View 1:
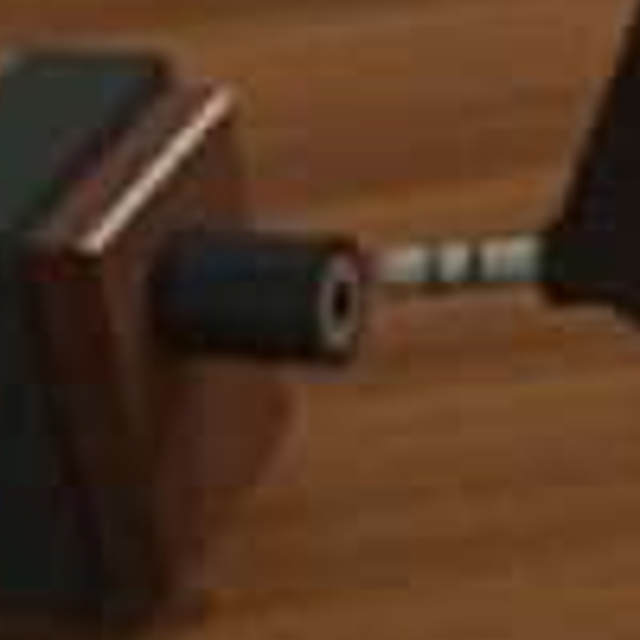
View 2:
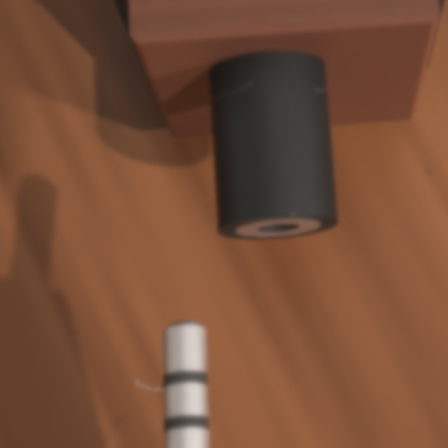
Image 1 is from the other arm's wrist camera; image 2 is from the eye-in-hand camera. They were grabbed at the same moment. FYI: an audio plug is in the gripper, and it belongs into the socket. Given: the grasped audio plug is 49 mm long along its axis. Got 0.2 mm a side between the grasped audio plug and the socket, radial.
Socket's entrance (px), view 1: (340, 302)
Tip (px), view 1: (388, 275)
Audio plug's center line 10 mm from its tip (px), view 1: (505, 266)
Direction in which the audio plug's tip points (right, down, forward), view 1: [-0.95, 0.09, 0.29]
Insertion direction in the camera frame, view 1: [-0.98, -0.04, 0.21]
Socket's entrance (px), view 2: (278, 227)
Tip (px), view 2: (184, 324)
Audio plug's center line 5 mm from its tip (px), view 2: (185, 385)
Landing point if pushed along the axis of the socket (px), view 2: (179, 218)
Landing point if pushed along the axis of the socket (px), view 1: (283, 268)

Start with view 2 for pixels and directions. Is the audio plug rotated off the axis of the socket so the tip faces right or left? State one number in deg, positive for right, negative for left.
1

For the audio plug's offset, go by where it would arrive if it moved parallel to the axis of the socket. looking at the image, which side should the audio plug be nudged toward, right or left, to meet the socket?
right

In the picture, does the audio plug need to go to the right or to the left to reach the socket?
It needs to go to the right.

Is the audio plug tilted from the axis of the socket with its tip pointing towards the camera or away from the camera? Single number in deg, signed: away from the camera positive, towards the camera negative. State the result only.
9

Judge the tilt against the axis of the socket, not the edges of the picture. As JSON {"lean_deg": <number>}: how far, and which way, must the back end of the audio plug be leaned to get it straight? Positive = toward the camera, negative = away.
{"lean_deg": -9}

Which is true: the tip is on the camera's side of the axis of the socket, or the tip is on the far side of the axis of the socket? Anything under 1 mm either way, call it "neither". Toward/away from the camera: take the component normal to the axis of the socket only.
Camera's side

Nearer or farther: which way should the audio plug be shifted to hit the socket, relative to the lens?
Farther

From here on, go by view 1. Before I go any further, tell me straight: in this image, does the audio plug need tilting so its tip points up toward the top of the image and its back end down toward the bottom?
Yes
